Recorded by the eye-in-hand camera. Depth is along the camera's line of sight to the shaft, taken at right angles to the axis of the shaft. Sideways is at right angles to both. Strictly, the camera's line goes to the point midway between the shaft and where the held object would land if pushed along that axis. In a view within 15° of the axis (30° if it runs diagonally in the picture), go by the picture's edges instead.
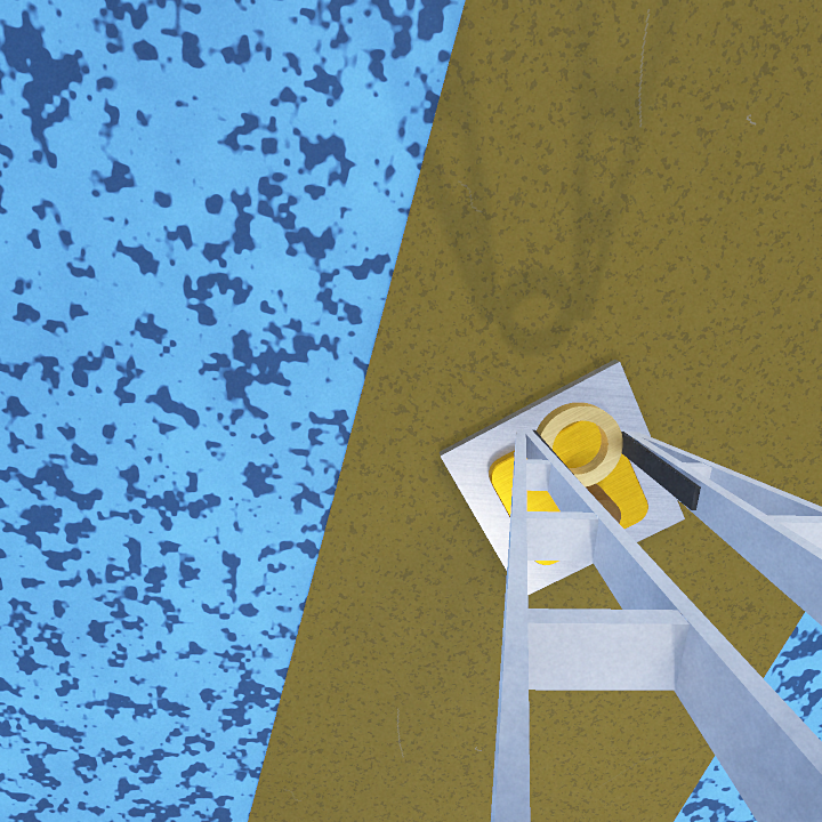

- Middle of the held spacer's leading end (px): [574, 442]
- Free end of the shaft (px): [601, 520]
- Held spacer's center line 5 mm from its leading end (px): [580, 447]
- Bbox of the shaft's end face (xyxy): [584, 505, 619, 536]
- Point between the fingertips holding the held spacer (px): [576, 439]
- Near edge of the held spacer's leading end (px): [548, 413]
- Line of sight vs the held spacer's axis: 28°
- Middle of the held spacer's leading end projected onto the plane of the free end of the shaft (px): [561, 429]
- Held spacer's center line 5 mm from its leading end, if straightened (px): [580, 448]

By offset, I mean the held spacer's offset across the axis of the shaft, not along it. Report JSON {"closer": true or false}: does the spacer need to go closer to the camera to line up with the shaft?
{"closer": false}

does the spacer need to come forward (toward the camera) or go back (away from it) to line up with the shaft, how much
back, 37.7 mm

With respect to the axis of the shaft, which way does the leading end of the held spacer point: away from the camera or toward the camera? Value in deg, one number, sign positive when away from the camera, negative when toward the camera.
3

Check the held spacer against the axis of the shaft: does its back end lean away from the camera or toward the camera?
Toward
